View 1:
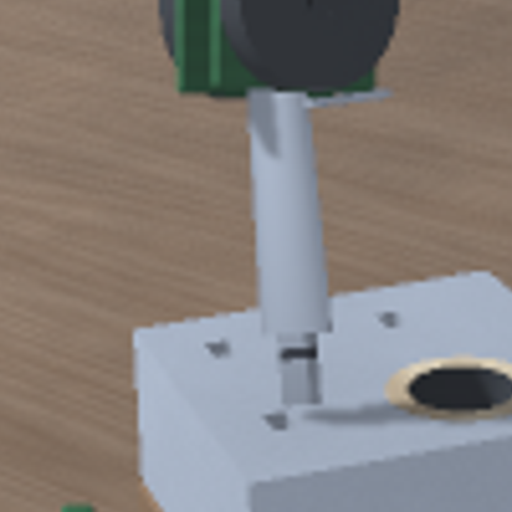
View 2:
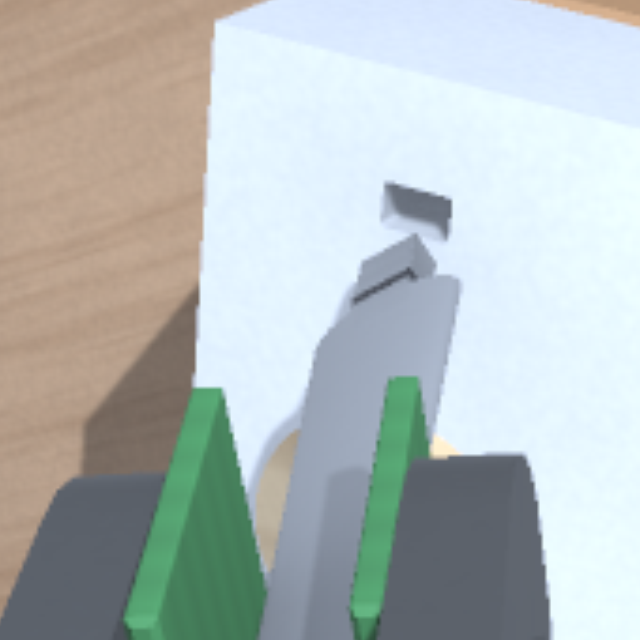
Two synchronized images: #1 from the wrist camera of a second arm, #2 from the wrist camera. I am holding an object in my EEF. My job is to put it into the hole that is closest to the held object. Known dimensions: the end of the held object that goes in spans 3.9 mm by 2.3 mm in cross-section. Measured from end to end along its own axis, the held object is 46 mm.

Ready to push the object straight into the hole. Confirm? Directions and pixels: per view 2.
No. Swing the object's rear end 19° to the left and 6° toward the top of the picture, pivoting on its leading end. Twist it 38° clockwise, as seen from its rear end. Shift the object 0.05 cm to the right and 0.26 cm toward the top of the picture. Then push it straight in.
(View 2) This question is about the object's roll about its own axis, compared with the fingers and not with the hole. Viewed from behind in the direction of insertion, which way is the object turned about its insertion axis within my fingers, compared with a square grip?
Anticlockwise
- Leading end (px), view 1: (302, 404)
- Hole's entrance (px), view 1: (280, 420)
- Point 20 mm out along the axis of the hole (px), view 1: (276, 257)
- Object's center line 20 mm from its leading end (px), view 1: (288, 229)
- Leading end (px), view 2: (399, 262)
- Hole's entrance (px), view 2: (416, 212)
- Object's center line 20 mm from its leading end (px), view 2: (369, 415)
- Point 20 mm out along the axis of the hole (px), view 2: (260, 315)
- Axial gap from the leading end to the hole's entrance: 0.17 cm
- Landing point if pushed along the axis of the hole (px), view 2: (410, 254)
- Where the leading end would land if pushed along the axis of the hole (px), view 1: (302, 417)
